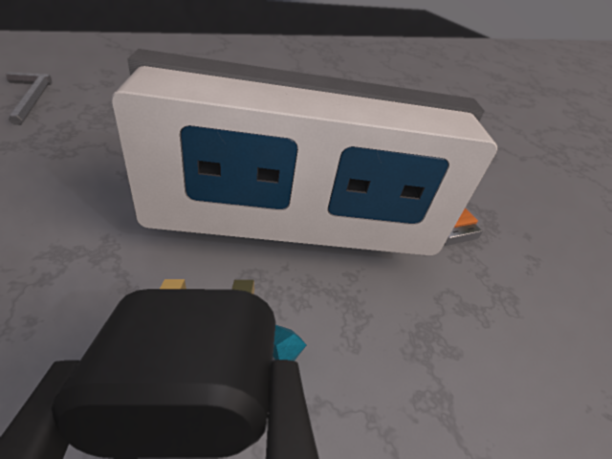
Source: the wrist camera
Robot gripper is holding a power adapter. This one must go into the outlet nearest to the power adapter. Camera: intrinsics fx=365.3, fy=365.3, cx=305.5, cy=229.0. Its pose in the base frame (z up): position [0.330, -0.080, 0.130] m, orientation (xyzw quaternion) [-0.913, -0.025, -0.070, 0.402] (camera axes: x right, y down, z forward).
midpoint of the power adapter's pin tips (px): (210, 283)
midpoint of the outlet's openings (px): (238, 172)
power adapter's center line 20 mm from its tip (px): (194, 328)
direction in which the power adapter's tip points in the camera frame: [-0.01, -0.48, 0.88]
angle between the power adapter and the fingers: 17°
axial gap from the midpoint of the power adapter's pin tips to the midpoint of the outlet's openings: 41.1 mm
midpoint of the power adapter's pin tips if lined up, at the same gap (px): (221, 250)
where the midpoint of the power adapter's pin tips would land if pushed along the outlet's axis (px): (229, 203)
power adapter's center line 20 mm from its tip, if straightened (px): (197, 339)
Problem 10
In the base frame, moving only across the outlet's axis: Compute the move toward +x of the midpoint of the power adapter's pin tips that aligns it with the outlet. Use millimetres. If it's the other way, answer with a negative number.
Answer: 3.6
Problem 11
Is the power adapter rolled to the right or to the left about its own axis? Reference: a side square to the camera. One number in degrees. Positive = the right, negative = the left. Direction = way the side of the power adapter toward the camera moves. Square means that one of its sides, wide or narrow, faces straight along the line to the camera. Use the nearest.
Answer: -22
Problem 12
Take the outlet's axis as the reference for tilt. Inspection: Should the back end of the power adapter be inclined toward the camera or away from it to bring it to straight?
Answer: The back end should be inclined 13° away from the camera.
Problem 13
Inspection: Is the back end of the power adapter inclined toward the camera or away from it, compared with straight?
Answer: The back end is inclined 13° toward the camera.
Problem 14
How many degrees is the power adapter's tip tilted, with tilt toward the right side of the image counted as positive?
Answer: 4°
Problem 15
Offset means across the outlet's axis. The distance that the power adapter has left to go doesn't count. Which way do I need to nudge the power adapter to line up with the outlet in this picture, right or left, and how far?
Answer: Right, 1.0 mm
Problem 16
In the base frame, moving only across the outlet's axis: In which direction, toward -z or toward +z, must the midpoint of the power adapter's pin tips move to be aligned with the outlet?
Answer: +z
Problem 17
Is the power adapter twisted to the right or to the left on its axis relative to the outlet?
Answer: left
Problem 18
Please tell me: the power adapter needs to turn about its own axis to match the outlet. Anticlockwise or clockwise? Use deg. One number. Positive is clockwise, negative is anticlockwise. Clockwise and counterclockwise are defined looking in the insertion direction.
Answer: 7
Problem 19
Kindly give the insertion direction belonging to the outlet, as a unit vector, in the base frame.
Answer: [0.00, 1.00, 0.00]
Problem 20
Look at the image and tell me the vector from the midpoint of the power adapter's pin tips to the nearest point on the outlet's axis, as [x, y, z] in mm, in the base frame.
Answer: [3.6, 0.0, 15.9]
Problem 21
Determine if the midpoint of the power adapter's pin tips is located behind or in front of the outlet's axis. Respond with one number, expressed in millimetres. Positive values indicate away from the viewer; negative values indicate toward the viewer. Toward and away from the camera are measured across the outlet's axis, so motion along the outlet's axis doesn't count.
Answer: 16.3
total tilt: 14°
